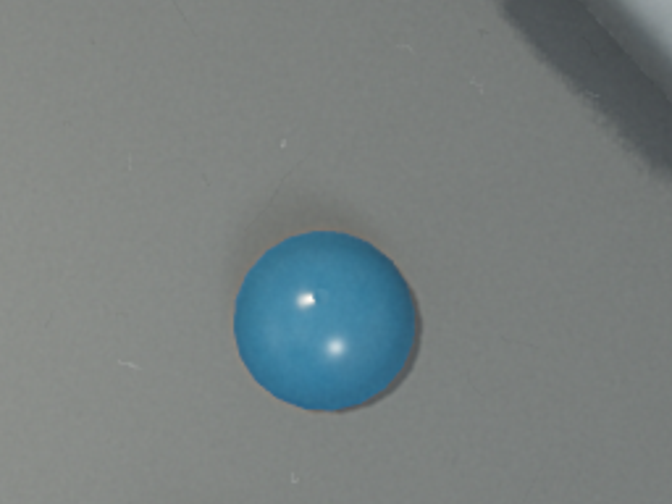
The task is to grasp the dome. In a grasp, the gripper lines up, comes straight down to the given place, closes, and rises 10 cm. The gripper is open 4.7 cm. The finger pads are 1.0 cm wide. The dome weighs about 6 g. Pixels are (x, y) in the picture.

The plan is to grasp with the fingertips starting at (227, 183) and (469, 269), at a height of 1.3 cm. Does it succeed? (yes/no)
no
